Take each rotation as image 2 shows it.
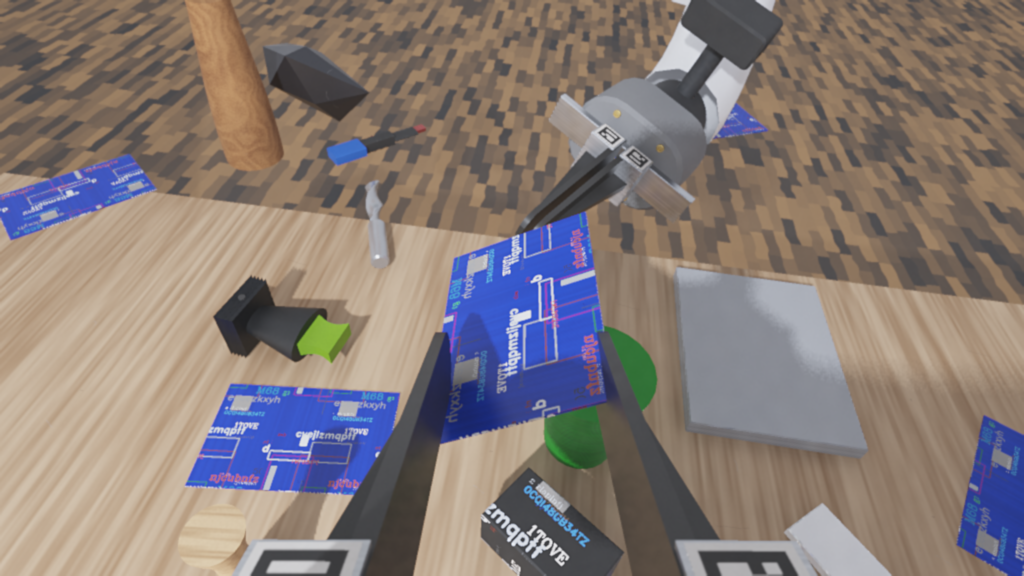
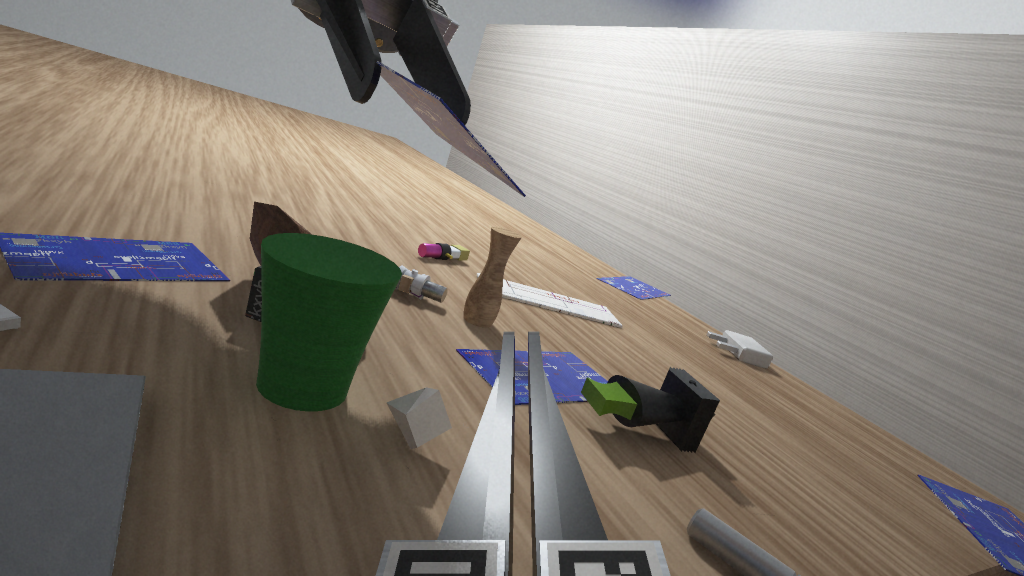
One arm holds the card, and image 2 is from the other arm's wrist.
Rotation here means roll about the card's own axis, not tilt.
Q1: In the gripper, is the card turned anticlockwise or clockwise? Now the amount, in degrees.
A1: Clockwise, 23 degrees

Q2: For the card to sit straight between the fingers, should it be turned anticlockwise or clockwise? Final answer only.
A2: Anticlockwise
